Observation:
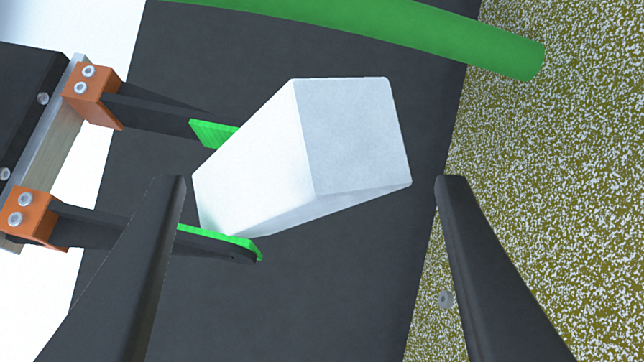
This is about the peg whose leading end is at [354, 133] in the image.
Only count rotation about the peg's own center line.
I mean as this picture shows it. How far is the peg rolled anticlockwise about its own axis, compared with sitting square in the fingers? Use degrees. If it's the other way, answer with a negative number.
29

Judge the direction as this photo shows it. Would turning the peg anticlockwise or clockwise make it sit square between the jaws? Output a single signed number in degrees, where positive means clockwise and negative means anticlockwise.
29

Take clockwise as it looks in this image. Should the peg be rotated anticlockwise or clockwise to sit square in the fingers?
clockwise

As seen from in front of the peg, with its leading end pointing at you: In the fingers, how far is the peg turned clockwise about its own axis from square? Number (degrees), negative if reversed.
-29

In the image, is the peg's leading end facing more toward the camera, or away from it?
toward
